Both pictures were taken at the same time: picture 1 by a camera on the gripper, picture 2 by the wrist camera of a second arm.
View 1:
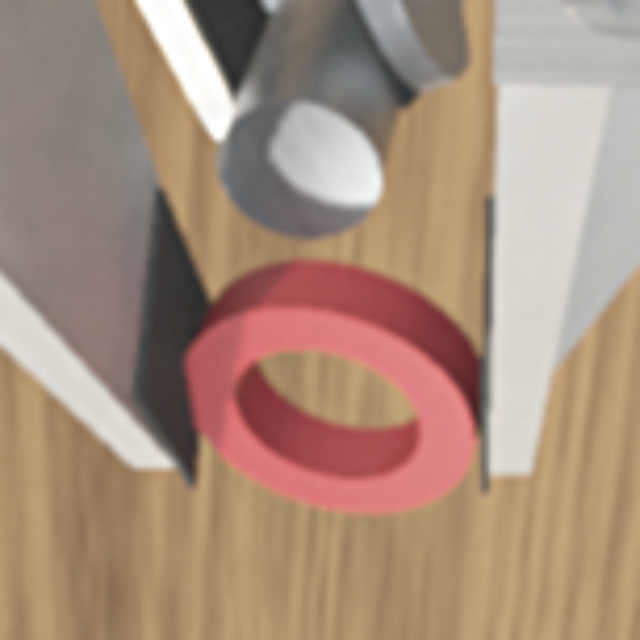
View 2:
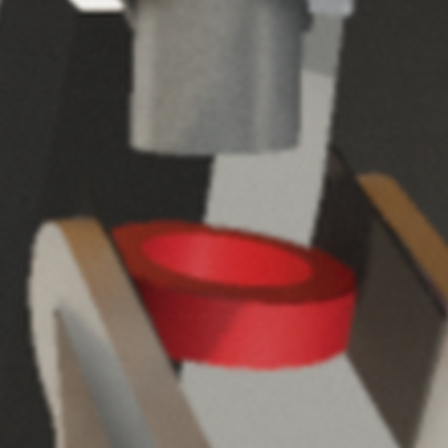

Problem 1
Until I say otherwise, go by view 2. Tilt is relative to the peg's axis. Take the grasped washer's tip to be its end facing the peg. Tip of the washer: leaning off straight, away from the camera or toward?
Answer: Toward
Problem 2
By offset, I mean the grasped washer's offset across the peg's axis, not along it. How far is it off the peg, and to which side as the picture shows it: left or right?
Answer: 1 mm to the right
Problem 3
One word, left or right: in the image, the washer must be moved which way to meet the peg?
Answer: left
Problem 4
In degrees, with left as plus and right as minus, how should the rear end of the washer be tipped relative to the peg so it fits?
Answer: -8°
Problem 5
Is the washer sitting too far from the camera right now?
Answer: Yes
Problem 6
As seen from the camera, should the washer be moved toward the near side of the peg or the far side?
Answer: near
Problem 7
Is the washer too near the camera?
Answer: No
